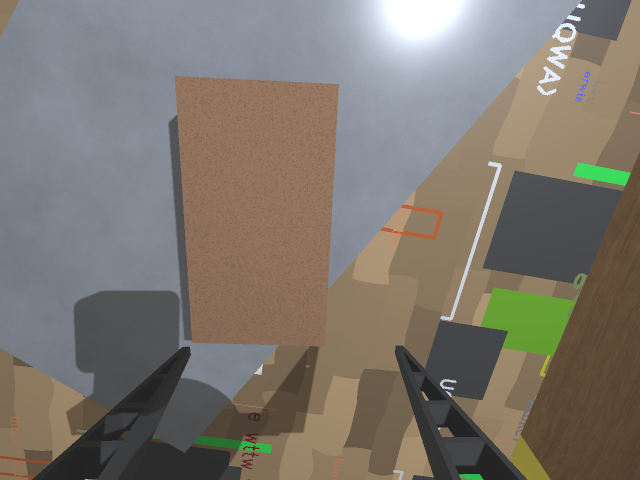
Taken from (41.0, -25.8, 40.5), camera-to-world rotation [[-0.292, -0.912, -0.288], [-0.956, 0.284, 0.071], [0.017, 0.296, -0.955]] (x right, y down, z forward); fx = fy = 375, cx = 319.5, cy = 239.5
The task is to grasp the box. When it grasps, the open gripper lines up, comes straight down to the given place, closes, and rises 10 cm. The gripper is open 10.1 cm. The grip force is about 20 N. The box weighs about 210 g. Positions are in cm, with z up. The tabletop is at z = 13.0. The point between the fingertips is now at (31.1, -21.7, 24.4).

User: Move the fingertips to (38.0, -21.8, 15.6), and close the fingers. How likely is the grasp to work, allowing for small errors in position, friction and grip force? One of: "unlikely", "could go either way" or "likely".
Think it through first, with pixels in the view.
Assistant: Open fingertips: (192, 187) and (344, 187)
Their height above the table: 2.6 cm
Way in: clear.
The fingers overlap it by 3.4 cm from their tips.
Width at the pads: 8.6 cm
Once gripped, the pads press on it head-on.
Weight: about 210 g
Center of mass: (264, 214), 1.8 cm horizontally from the middle of where it's gripped
The pads can hold that.
Answer: likely

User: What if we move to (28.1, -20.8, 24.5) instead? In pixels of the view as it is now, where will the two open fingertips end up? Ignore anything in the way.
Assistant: (197, 403) and (392, 401)

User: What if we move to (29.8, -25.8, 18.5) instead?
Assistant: (286, 297) and (443, 296)

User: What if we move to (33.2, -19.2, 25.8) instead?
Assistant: (110, 342) and (337, 341)

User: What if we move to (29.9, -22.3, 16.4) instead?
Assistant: (241, 296) and (384, 296)
